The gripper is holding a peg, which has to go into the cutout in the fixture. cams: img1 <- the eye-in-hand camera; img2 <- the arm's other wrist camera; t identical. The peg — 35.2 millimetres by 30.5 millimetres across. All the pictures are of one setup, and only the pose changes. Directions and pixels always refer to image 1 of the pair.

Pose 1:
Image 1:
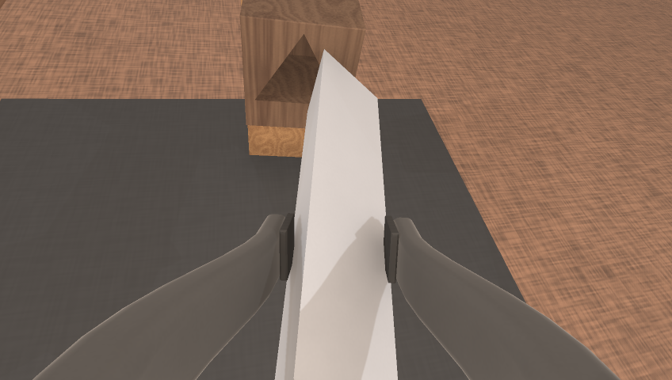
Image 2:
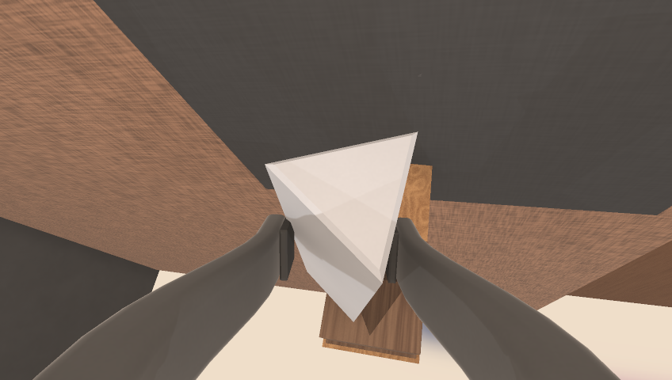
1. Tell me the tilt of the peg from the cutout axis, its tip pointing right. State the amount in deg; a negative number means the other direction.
+6
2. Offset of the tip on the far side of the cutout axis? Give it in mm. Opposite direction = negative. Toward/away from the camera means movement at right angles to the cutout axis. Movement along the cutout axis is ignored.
+3
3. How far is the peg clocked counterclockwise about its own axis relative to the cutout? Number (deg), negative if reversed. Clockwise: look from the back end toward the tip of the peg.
+23

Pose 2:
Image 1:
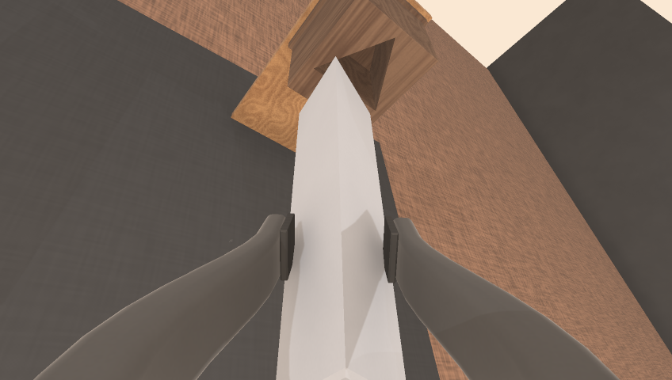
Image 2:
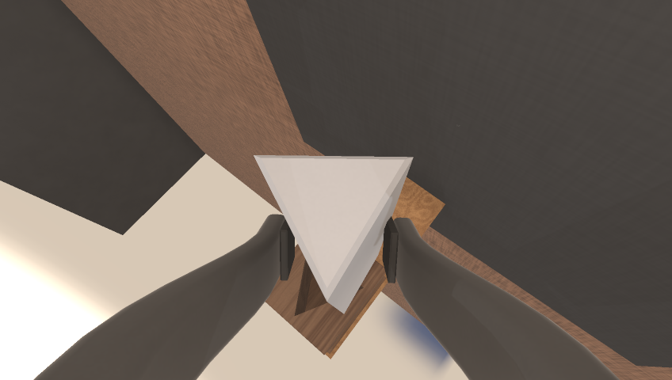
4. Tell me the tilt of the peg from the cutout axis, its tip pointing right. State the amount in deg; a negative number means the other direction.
0
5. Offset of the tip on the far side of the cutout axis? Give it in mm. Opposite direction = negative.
+1
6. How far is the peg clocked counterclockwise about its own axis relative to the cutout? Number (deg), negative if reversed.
+37

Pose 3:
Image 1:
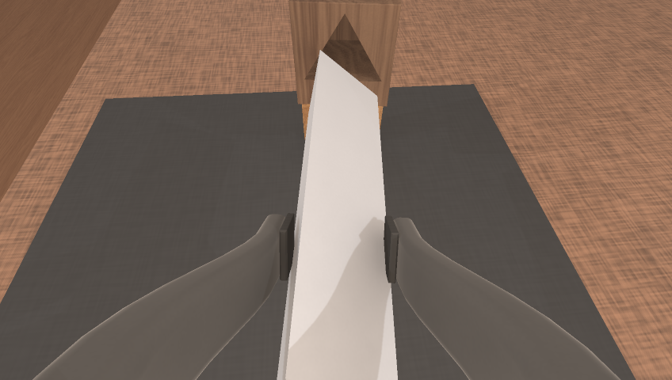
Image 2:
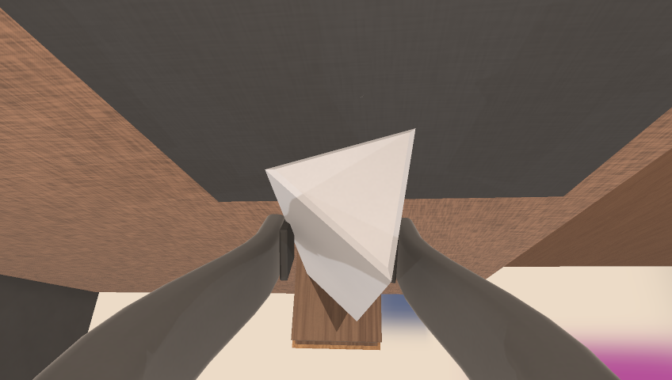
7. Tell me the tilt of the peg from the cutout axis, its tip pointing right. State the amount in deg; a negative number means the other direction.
0
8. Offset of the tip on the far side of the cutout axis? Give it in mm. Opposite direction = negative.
0
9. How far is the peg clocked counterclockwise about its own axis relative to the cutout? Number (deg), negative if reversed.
+19

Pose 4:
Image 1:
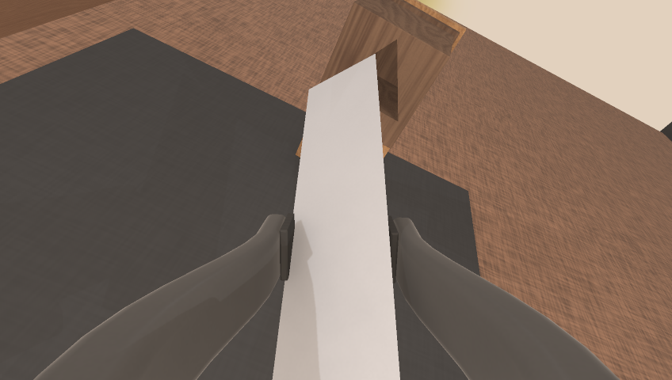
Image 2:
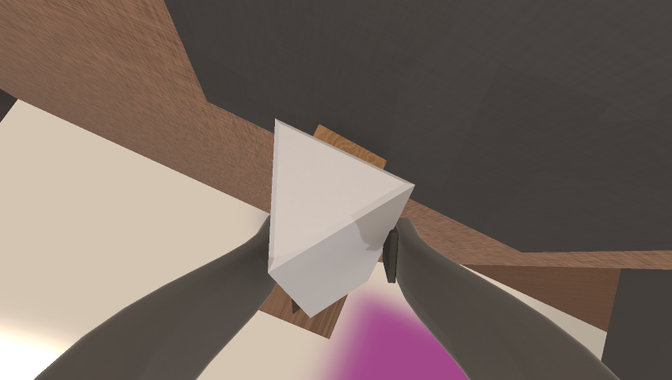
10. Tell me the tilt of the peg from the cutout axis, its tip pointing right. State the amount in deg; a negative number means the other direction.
-15
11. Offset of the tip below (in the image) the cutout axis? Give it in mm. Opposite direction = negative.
-3
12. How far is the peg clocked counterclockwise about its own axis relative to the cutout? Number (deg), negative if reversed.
-6
